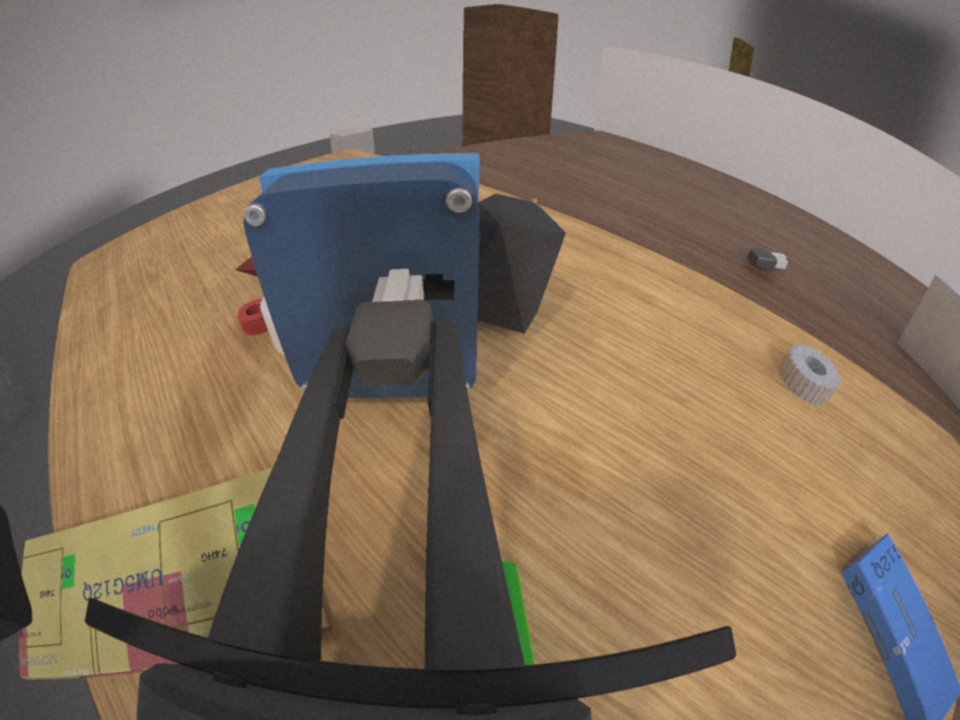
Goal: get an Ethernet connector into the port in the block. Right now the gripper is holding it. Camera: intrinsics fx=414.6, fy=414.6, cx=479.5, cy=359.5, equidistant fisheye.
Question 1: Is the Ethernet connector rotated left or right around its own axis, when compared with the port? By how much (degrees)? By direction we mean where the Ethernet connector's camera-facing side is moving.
1.5 degrees left
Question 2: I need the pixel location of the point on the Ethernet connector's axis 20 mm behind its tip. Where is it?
[393, 331]
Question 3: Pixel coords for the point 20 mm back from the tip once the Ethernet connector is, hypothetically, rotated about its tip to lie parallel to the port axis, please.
[393, 331]
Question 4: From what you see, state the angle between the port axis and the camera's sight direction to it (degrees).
33.1
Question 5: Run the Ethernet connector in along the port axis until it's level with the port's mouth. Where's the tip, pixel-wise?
[404, 273]
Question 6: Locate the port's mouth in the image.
[434, 290]
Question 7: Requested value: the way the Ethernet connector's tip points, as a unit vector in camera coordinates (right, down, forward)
[-0.04, -0.68, 0.73]
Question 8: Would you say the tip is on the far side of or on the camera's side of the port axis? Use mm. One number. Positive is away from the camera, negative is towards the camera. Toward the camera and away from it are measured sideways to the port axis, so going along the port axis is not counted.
-4.6
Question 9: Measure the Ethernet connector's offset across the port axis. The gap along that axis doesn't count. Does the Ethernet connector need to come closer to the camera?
No.
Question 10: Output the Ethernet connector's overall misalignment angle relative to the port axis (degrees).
0.0
